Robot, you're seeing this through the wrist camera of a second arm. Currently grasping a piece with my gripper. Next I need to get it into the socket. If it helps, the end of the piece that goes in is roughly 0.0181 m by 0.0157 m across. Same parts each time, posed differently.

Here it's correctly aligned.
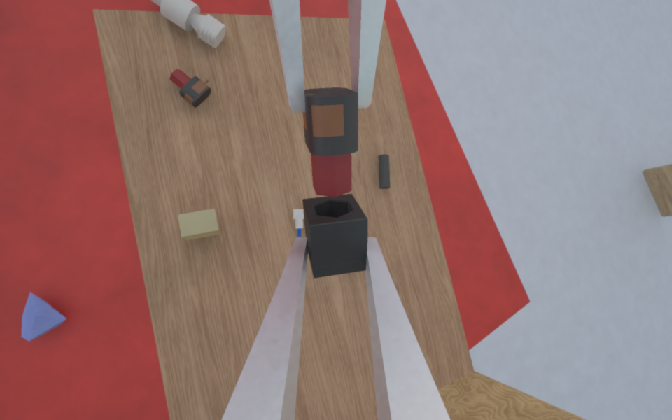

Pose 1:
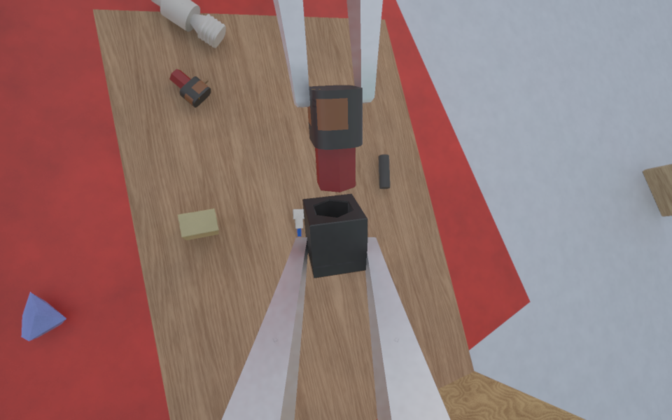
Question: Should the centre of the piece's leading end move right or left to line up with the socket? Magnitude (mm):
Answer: Left, 1.8 mm
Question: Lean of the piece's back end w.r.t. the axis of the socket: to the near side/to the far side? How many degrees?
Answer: Far side, 2.0 degrees
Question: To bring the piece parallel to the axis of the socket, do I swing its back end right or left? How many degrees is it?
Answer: Left, 0.1 degrees
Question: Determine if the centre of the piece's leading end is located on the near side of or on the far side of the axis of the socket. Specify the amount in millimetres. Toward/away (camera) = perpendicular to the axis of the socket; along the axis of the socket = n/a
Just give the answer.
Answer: Far side, 1.1 mm

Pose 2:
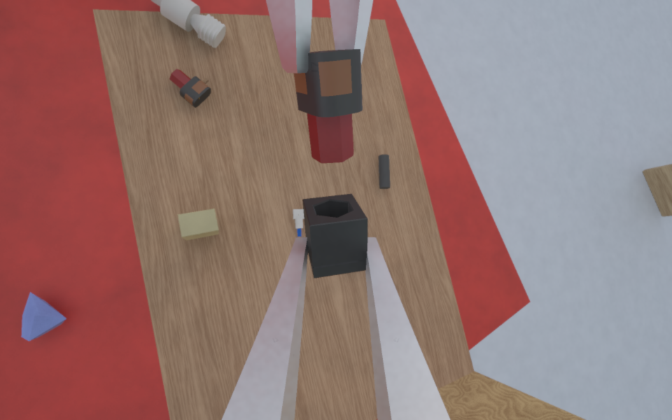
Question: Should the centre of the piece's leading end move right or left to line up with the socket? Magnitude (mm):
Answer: Left, 0.8 mm
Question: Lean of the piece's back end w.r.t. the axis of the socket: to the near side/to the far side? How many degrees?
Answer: Near side, 1.0 degrees
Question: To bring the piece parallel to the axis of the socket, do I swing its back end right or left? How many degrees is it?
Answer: Right, 2.3 degrees
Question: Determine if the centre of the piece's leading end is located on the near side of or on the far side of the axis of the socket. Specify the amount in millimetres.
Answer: Far side, 2.2 mm

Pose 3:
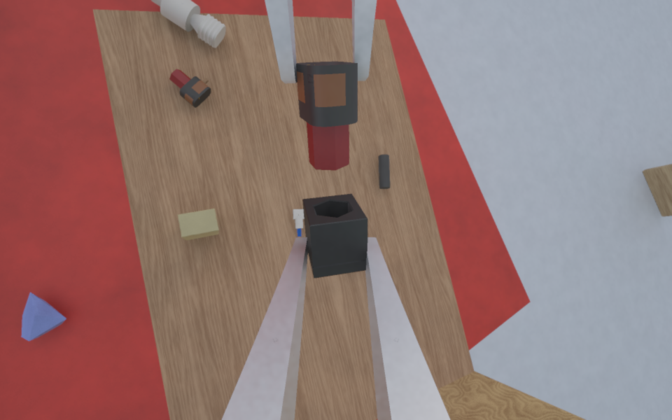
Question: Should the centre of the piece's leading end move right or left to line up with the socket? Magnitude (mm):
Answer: Right, 0.9 mm
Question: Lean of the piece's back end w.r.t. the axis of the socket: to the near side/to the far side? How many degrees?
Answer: Near side, 0.8 degrees
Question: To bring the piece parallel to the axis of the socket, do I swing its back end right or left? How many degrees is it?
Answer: Left, 0.2 degrees
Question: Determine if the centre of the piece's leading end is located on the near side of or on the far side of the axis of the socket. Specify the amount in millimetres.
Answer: Far side, 5.3 mm

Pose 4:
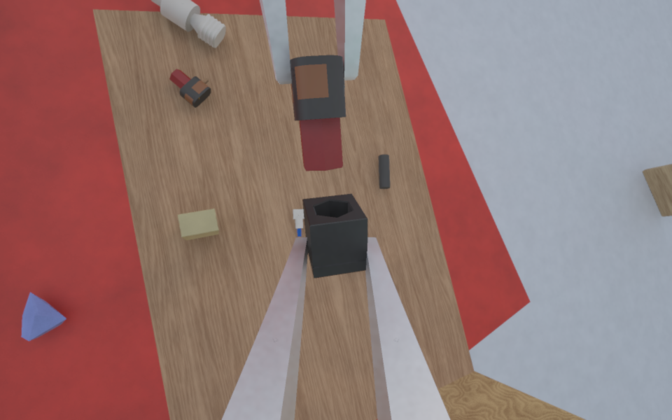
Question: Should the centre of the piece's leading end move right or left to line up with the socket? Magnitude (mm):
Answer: Right, 3.5 mm
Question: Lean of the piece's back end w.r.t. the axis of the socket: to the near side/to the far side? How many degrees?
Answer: Far side, 10.7 degrees
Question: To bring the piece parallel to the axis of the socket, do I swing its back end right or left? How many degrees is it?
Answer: Right, 1.8 degrees
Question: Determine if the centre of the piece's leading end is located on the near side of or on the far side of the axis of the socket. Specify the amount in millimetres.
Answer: Near side, 1.8 mm

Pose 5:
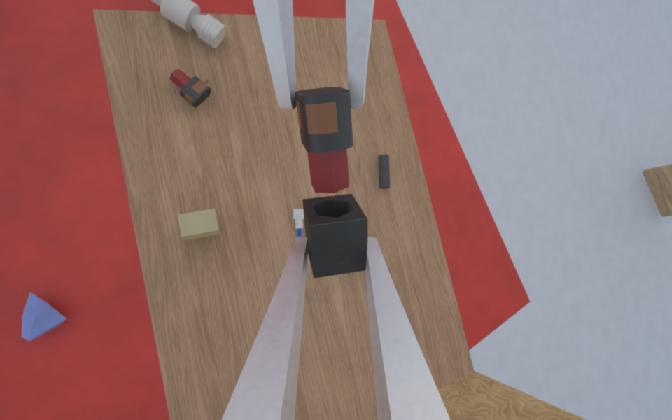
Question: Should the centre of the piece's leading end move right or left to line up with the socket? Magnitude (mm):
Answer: Right, 0.8 mm
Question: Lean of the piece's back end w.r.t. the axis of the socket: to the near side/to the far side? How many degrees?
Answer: Far side, 0.8 degrees
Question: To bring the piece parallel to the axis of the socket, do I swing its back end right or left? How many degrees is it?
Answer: Right, 2.8 degrees
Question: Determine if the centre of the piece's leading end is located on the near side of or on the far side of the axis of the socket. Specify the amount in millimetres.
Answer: Far side, 3.7 mm
